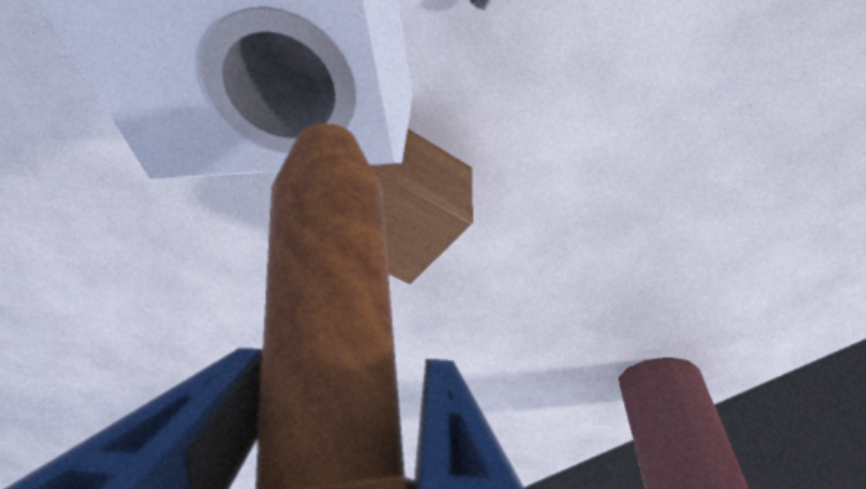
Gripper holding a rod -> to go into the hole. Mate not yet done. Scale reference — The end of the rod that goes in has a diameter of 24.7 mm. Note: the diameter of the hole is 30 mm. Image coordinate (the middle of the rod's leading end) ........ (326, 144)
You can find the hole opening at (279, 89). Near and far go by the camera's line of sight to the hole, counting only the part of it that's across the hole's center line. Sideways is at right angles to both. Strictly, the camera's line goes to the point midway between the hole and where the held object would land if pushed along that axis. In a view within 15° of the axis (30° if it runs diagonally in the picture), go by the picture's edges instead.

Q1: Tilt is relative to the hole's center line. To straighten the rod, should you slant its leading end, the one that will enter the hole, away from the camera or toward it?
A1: away
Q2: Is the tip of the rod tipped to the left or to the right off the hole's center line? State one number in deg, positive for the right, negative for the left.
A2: -17.1
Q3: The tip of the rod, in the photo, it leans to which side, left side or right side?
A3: left
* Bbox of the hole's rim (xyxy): [222, 31, 335, 138]
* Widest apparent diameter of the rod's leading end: 61 px
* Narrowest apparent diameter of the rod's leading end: 40 px
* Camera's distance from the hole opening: 14.0 cm
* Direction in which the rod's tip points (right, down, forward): [-0.10, -0.87, 0.48]
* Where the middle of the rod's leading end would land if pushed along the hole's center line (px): (341, 105)
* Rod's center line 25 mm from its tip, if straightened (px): (301, 211)
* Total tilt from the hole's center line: 19.7°
